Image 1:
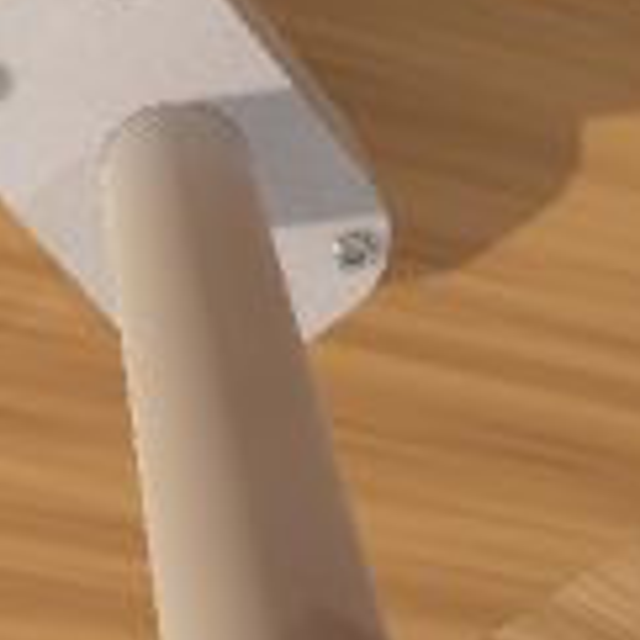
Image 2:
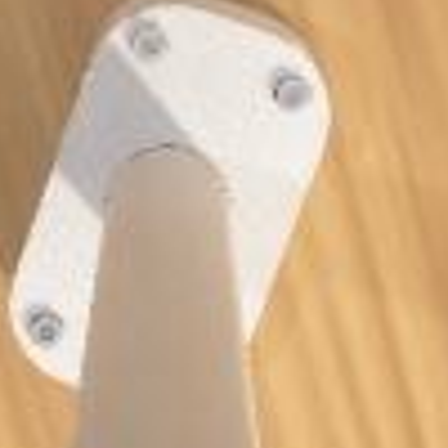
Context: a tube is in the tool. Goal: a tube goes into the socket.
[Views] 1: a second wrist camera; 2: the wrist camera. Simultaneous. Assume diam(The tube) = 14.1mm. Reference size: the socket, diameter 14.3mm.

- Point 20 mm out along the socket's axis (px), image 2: [167, 254]
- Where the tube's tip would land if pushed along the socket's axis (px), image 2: [167, 206]
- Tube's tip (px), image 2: [167, 206]
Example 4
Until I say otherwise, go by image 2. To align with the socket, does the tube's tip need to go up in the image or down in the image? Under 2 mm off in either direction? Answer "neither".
neither
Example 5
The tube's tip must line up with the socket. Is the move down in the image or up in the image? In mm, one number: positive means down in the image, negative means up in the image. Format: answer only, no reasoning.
0.0
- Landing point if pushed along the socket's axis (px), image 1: [176, 172]
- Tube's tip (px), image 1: [176, 173]
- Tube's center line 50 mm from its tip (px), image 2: [165, 350]
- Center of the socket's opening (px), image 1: [176, 173]
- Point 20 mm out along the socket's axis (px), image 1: [196, 269]
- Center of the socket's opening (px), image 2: [167, 206]
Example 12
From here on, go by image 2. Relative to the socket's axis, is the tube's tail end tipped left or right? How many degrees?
0°
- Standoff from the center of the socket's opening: 0.1 mm
